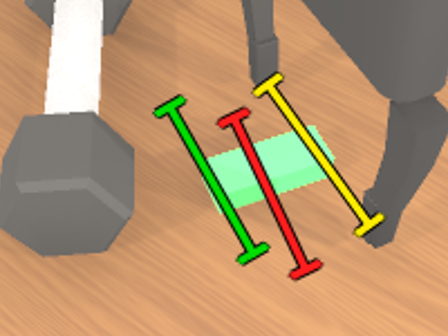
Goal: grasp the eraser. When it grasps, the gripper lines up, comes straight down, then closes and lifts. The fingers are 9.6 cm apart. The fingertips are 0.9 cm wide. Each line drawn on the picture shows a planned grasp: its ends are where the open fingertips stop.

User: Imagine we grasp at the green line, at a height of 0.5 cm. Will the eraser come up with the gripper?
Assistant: Yes.
